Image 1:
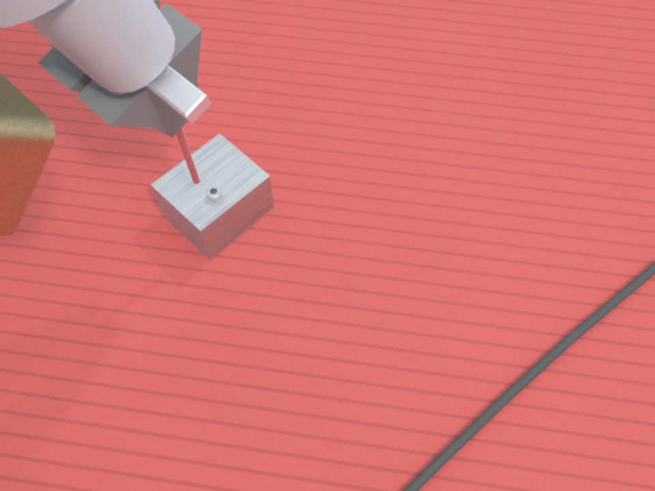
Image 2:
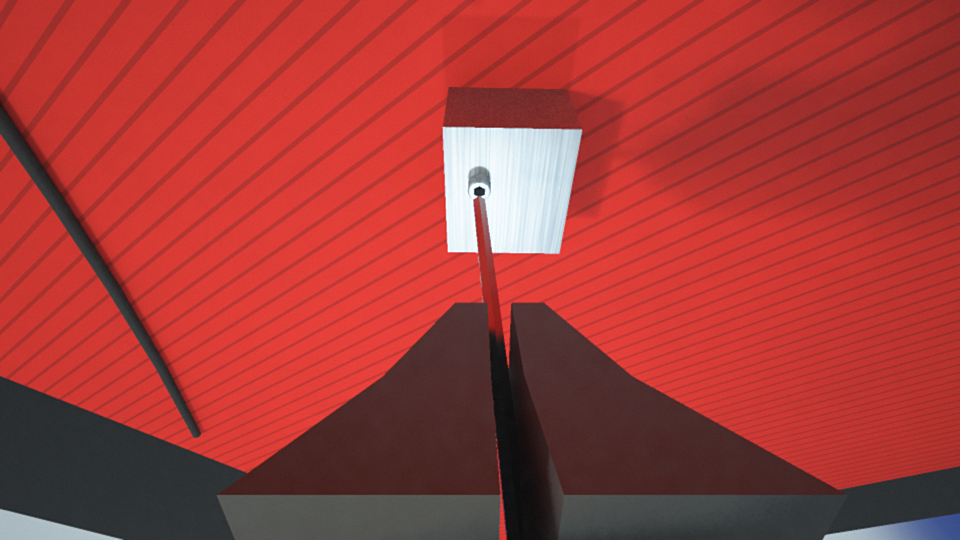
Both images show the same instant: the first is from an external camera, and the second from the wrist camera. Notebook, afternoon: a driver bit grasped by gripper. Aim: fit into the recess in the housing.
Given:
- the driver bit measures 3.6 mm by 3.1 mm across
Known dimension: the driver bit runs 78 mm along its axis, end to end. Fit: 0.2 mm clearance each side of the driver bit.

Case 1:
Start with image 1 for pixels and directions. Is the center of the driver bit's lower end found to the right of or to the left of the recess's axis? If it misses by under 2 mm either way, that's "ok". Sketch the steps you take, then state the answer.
Tip at (196,181), recess at (213,191)
Gap along the axis ≈ 15.4 mm
Pushed straight in, it lands at (202,200)
Its miss has a component of 13.3 px to the left
Scale that way ≈ 2.11 px/mm
Offset = 13.3 / 2.11 = 6.3 mm
Final answer: Left
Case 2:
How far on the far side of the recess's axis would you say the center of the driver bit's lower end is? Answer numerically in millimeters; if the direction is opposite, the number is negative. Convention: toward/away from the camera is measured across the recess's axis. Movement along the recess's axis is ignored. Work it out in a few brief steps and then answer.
Image 1: tip at (196,181), recess at (213,191)
Image 2: tip at (479,201), recess at (479,191)
Let g be the gap along the axis, d the offset away from image 1's camera, and s the offset to the right in image 1
s ≈ -6.3 mm
In image 1 it looks 6.1 mm out along the axis: 0.58 g + 0.81 d + 0.01 s = 6.1
In image 2 it looks -0.1 mm across the axis (right is positive): 0.88 d - 0.47 s = -0.1
Solving: g = 15.5 mm, d = -3.5 mm
Final answer: -3.5
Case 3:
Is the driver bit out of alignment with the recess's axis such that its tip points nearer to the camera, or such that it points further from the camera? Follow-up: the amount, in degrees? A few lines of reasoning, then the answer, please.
Tip at (196,181)
30 mm back along its center line: (181,137)
If it were straight, that would be at (184,140)
The difference has a component of 3.5 px further from the camera
At about 1.85 px/mm, that's 3.5 / 1.85 = 1.9 mm
Its back end leans asin(1.9 / 30) = 4° that way, so its tip points nearer to the camera
Final answer: 4 degrees nearer
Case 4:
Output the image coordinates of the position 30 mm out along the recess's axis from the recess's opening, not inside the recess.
(203,153)
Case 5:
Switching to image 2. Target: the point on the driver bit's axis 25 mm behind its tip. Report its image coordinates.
(486,267)
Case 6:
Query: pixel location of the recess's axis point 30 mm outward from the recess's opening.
(478,260)
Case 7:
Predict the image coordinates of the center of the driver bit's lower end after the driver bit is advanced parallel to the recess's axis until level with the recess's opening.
(479,170)
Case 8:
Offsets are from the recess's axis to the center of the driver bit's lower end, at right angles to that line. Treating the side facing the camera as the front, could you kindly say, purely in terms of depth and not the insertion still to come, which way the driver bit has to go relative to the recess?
Toward the back
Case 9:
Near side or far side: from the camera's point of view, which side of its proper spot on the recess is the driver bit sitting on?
Near side
